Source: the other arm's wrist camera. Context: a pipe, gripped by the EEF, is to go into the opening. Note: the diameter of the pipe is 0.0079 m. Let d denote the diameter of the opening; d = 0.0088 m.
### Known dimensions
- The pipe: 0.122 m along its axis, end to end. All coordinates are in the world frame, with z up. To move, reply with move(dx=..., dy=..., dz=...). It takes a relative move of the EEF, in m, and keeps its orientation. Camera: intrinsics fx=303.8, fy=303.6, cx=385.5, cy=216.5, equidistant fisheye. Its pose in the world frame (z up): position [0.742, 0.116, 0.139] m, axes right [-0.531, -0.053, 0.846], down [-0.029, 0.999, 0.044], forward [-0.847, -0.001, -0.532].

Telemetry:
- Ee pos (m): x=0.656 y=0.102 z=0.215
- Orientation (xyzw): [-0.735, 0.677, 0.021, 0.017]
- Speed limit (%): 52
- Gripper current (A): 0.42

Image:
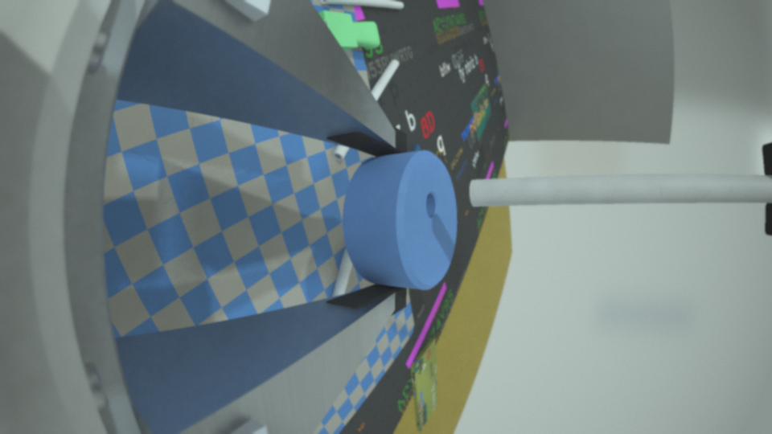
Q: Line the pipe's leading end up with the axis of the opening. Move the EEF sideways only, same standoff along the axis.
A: move(dx=-0.010, dy=0.003, dz=0.000)
